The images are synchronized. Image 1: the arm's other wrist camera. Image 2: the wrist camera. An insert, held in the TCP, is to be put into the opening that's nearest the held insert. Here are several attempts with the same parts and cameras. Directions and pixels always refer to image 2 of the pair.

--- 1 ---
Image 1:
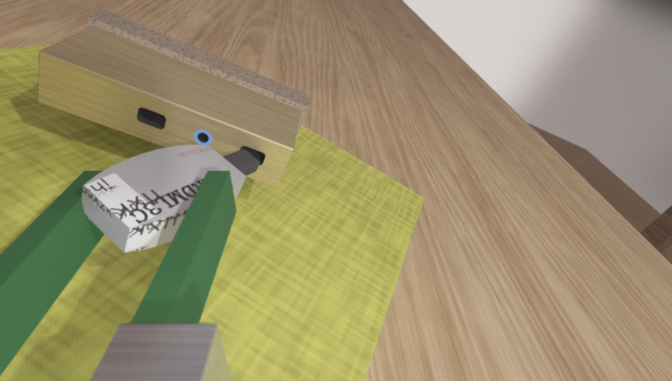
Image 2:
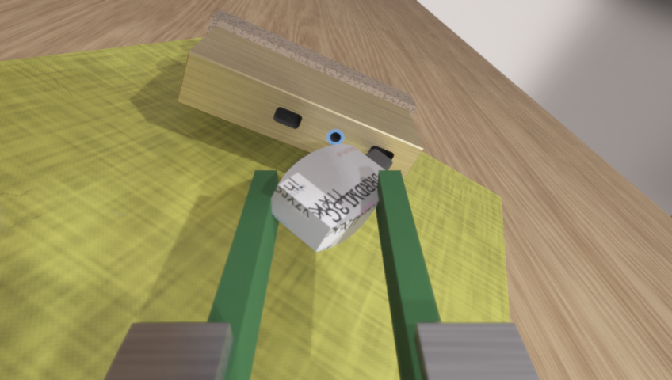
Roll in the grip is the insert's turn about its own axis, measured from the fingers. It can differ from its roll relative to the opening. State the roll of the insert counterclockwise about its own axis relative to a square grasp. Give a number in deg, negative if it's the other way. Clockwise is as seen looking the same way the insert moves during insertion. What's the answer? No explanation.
-29.7
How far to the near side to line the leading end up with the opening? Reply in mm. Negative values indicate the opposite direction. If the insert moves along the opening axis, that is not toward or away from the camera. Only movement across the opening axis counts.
-0.2
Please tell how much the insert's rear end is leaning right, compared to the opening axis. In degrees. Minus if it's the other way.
-23.9
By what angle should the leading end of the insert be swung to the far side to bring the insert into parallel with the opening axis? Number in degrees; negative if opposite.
-19.0
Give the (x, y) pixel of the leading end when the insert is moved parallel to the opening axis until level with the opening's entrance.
[380, 155]
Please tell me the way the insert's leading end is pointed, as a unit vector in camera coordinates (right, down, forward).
[0.46, -0.33, 0.82]

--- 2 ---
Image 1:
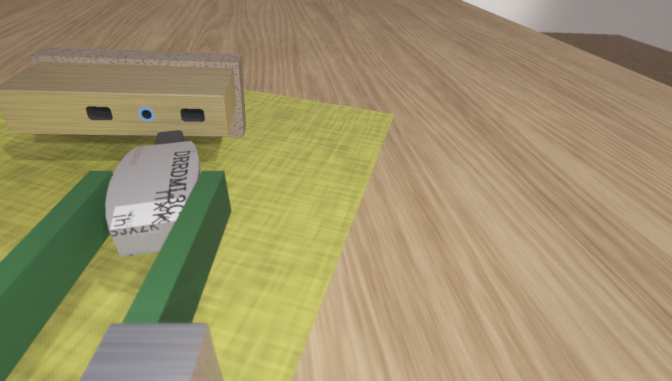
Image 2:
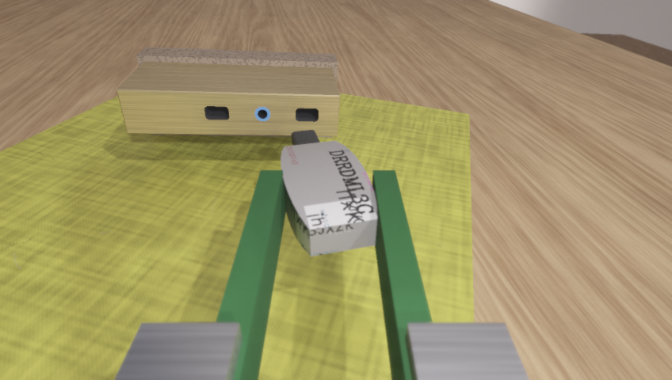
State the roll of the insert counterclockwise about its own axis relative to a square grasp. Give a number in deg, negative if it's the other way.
-0.1
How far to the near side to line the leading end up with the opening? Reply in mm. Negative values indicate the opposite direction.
-2.9
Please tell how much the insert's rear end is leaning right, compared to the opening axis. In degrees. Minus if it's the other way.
8.1
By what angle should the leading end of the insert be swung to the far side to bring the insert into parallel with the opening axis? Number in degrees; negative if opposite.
0.9
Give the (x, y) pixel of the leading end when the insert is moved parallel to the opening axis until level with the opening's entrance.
[301, 109]
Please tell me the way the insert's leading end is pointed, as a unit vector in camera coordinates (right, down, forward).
[-0.24, -0.56, 0.79]
